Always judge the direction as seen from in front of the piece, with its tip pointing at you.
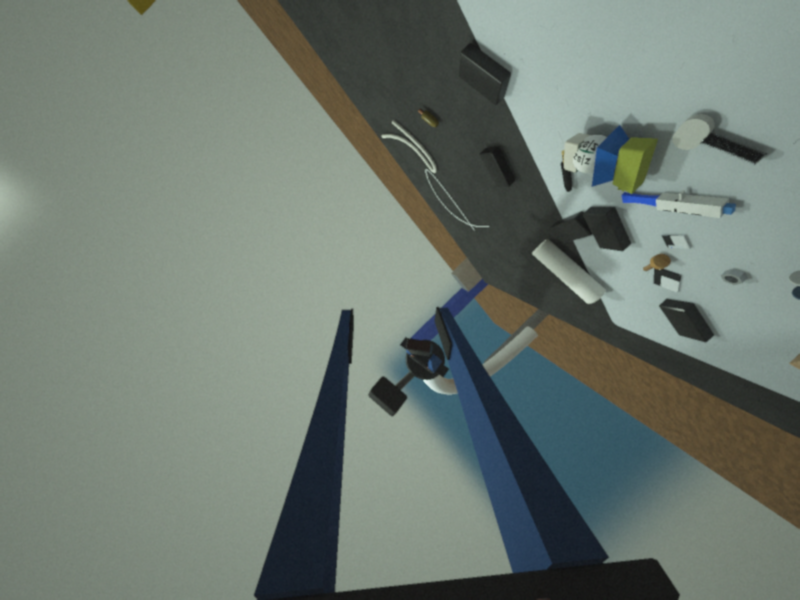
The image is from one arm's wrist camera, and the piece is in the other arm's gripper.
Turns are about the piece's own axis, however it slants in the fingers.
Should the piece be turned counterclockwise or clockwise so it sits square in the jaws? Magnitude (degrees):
28° clockwise
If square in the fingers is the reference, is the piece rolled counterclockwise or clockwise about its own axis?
counterclockwise
